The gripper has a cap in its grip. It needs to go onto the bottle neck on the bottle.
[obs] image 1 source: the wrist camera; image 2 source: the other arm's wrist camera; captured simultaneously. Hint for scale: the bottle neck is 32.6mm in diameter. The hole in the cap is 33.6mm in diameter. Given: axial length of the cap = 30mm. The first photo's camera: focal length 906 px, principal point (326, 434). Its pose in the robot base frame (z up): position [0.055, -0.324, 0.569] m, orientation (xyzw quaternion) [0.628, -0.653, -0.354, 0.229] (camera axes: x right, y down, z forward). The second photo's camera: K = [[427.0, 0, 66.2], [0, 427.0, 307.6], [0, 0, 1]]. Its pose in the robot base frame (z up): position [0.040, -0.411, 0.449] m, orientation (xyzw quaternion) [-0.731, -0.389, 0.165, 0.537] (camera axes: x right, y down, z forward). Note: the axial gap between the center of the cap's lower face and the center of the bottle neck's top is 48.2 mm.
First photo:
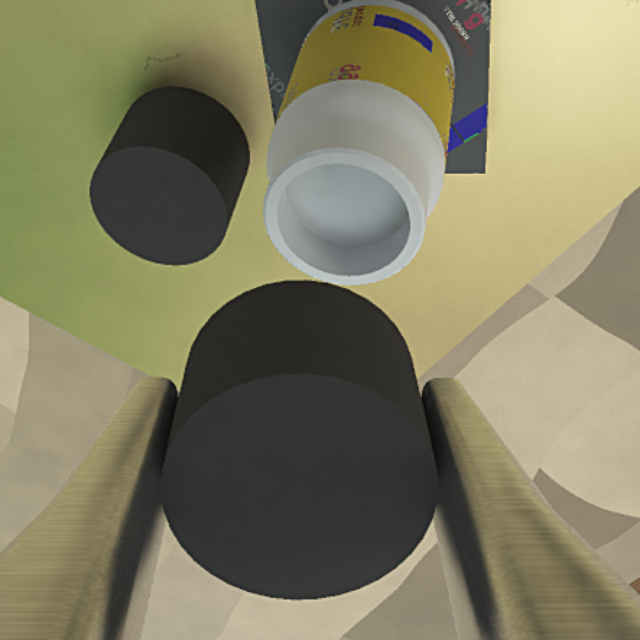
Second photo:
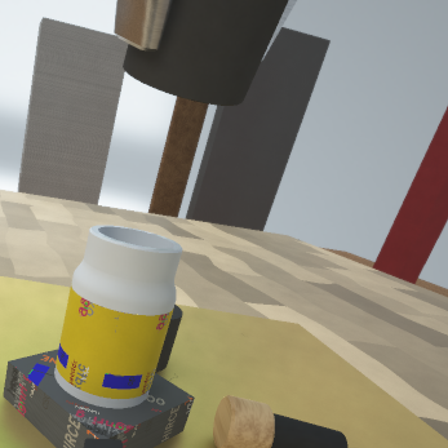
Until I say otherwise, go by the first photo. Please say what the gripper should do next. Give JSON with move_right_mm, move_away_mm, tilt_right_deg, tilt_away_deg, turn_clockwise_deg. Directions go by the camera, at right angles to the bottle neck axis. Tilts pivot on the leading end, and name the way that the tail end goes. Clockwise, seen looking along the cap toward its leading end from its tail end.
{"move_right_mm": 1.0, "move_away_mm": 3.0, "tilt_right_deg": -6, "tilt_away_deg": 19, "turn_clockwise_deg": 0}
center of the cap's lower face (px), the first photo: (300, 386)
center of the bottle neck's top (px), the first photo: (343, 223)
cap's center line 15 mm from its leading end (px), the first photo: (300, 436)
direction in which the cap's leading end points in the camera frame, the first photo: [-0.02, -0.53, 0.85]
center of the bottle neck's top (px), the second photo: (136, 236)
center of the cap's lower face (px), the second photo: (182, 82)
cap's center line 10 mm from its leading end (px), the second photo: (195, 44)
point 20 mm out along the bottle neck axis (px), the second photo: (150, 177)
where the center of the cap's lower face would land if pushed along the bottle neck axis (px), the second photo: (143, 239)
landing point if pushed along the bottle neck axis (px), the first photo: (340, 209)

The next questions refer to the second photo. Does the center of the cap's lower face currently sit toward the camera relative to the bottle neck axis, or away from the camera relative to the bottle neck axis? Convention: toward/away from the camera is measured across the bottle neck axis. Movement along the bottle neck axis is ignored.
toward

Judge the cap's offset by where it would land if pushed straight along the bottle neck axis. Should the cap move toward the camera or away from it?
away

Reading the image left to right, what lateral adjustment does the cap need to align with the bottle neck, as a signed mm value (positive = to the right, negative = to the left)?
-2.6 mm
